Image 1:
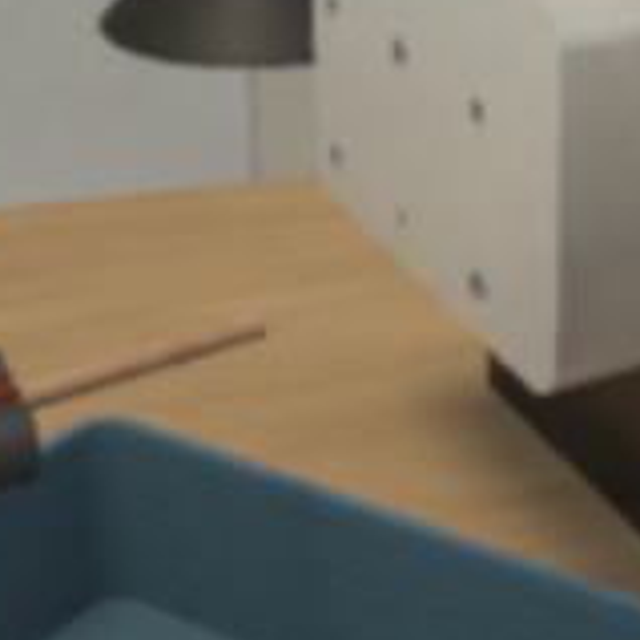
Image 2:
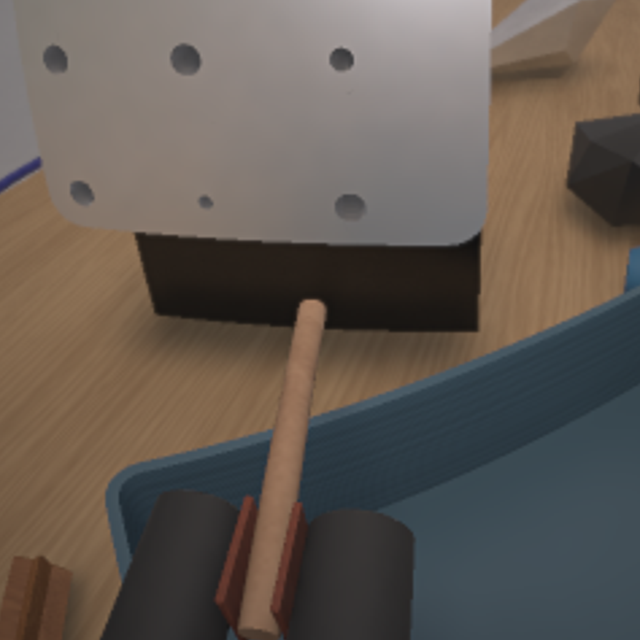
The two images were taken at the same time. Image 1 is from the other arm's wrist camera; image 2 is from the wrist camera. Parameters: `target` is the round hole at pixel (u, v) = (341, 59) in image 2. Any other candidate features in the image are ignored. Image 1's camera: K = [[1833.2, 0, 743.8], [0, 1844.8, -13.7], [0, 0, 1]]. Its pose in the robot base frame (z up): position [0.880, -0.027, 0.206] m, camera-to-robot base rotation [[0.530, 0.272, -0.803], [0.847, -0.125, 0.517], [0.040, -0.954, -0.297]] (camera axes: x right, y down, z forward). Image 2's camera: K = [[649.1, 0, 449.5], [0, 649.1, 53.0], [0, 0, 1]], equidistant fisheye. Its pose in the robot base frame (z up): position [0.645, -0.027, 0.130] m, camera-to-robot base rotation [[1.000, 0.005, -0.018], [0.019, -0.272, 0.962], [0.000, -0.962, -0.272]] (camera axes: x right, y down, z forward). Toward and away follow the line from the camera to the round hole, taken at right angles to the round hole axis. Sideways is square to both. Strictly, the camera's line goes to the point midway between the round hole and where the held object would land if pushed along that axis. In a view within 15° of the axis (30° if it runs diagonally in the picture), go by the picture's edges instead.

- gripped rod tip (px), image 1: [261, 324]
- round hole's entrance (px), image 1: [477, 113]
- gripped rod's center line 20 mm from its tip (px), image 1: [134, 363]
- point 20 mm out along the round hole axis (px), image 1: [361, 134]
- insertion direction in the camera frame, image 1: [0.83, -0.13, 0.54]
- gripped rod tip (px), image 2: [312, 309]
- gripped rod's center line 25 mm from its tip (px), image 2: [289, 436]
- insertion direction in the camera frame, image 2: [-0.01, -0.27, 0.96]
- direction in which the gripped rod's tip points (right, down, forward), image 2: [-0.05, -0.32, 0.95]
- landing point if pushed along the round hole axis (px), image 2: [344, 197]
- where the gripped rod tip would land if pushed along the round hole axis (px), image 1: [475, 273]

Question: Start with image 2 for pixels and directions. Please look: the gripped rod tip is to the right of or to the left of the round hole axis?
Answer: right

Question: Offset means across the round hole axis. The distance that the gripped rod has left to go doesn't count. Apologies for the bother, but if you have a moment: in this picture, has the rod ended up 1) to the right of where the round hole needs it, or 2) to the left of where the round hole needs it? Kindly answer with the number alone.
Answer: 1

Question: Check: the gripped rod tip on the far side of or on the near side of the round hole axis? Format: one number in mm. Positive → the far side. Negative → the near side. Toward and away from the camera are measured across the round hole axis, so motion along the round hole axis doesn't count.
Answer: 27

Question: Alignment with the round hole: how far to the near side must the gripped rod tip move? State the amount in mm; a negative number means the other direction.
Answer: 27

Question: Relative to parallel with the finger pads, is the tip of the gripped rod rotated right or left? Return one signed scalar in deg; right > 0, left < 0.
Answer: -3

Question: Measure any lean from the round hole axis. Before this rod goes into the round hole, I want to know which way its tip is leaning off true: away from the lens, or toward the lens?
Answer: Toward the lens

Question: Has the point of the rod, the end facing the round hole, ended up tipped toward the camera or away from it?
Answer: Toward the camera

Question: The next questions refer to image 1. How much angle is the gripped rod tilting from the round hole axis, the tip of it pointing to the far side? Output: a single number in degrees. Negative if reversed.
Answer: 1
